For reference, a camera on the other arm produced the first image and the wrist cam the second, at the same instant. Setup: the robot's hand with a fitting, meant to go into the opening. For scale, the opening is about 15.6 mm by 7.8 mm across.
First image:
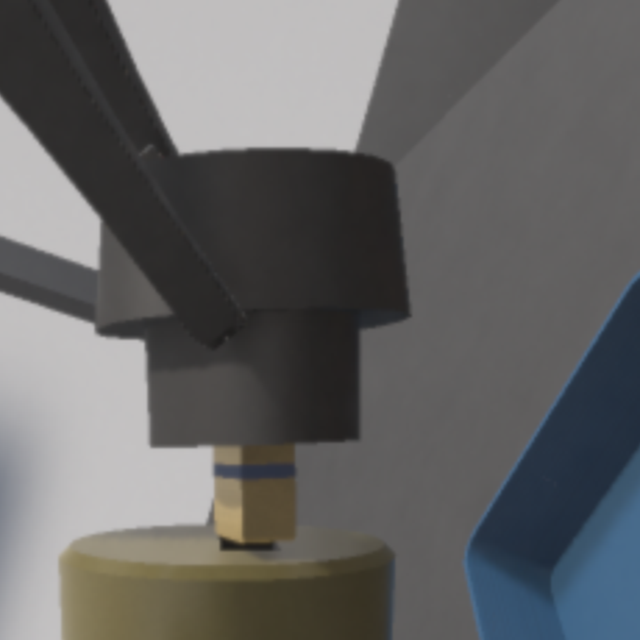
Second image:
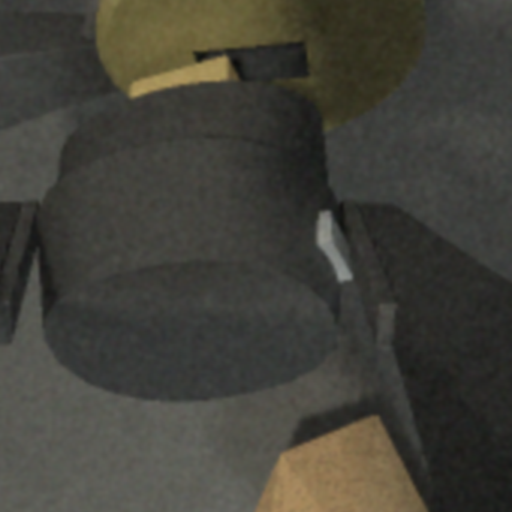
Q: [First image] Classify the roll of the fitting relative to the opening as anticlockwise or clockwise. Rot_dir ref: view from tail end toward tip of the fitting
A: anticlockwise
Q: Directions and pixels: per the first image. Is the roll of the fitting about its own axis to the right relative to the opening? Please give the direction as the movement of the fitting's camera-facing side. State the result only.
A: yes
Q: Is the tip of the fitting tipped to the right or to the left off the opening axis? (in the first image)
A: right
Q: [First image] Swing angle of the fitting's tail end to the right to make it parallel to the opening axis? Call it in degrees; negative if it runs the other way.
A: 2
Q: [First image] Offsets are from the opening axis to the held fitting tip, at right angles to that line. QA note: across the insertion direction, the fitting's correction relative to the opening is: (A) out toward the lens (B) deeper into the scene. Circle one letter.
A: B
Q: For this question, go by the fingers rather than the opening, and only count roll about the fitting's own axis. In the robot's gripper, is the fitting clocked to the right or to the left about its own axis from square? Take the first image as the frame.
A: right
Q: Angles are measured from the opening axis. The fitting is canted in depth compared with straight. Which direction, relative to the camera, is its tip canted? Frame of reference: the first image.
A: Toward the camera
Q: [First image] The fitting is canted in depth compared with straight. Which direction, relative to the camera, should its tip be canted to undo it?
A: Away from the camera
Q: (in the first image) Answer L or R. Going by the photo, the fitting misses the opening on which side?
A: R
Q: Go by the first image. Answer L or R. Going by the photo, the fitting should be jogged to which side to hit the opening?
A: L
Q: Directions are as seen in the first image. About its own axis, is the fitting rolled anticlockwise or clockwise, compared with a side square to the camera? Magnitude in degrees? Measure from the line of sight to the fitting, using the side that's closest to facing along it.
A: 15° anticlockwise
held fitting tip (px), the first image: (254, 537)
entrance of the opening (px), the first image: (248, 542)
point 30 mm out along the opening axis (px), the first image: (249, 307)
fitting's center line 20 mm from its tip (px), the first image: (250, 373)
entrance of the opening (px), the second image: (252, 64)
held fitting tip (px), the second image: (187, 82)
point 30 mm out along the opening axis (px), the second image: (252, 245)
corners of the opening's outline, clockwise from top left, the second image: (192, 51), (305, 41), (310, 77), (201, 86)
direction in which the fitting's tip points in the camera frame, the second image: [0.02, -0.82, 0.58]
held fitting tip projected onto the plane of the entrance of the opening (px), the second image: (187, 72)
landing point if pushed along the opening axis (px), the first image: (254, 552)
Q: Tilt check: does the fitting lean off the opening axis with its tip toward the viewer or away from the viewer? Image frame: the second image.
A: away
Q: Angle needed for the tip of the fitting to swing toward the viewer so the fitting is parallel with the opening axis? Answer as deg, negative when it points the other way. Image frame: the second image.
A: 2
